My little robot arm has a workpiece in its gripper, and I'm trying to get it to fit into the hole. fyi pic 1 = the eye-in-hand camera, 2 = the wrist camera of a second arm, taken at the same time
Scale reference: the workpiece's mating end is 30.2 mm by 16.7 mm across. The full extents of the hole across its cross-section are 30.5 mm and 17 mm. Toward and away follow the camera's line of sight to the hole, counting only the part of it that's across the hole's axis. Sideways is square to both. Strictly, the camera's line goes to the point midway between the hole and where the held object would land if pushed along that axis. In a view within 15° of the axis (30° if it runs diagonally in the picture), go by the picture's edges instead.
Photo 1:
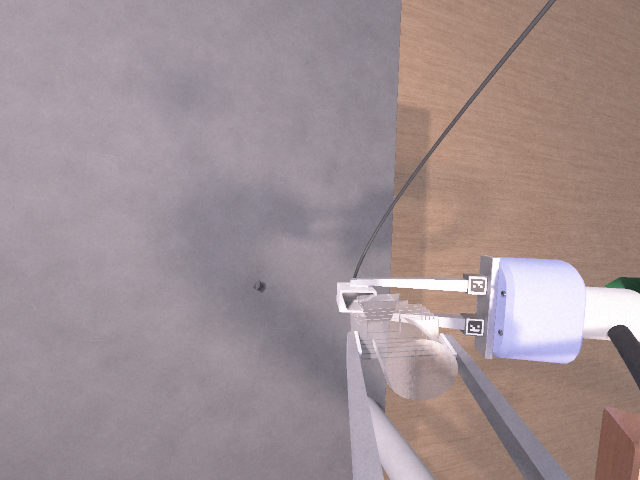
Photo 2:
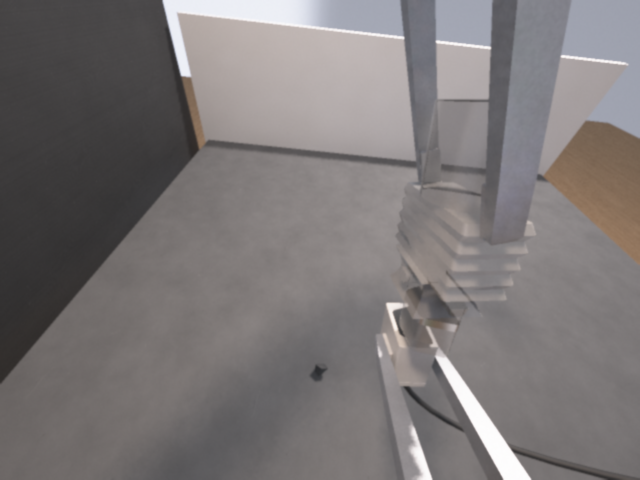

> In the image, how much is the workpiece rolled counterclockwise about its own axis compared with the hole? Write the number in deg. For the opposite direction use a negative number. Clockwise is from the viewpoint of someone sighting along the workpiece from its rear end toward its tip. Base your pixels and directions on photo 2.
5

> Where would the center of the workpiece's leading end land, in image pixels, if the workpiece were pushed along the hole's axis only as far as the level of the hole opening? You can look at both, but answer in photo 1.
(372, 301)

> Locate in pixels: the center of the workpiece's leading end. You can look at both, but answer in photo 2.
(419, 335)

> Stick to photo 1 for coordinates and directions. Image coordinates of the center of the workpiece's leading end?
(373, 303)

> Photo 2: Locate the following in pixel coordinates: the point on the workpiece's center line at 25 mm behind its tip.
(429, 298)

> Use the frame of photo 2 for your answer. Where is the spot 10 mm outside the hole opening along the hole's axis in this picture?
(413, 309)

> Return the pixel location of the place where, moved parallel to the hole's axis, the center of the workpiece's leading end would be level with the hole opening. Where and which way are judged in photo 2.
(417, 340)

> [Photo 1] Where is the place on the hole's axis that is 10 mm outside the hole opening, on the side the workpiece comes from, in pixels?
(359, 305)

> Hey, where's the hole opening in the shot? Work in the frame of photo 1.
(358, 301)

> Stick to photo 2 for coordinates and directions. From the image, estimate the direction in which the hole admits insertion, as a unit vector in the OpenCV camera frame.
[-0.03, 0.89, 0.46]

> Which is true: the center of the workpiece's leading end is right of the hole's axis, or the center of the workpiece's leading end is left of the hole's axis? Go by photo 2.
right

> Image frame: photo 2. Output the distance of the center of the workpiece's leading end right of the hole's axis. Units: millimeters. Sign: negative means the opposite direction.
6

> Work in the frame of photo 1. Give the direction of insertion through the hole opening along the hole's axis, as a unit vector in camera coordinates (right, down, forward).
[-0.01, -0.06, 1.00]

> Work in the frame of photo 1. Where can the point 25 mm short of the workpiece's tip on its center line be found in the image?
(379, 312)

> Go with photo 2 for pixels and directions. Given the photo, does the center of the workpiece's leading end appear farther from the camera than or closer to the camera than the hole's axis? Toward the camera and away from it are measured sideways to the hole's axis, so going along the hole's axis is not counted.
closer

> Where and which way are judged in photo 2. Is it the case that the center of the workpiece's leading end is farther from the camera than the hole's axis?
no

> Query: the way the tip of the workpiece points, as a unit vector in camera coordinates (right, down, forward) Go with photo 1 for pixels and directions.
[-0.01, -0.06, 1.00]

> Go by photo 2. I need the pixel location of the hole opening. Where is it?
(409, 322)

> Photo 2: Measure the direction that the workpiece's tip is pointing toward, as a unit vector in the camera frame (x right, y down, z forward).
[-0.03, 0.89, 0.46]

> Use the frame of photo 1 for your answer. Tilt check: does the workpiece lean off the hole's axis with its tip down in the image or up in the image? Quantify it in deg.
0 deg
